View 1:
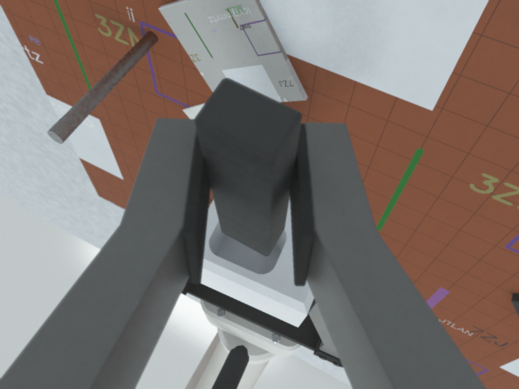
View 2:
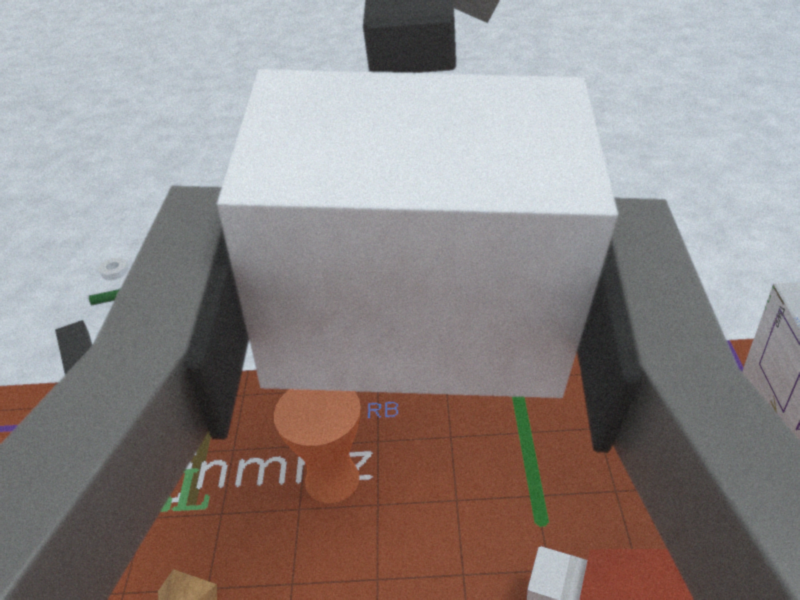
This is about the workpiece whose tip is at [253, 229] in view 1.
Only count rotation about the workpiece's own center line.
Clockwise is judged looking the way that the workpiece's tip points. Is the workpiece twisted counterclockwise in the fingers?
No
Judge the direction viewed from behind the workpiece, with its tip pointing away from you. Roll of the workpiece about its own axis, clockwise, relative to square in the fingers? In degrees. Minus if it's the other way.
+29
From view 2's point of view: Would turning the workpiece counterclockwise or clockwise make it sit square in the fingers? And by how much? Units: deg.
Clockwise, 29°
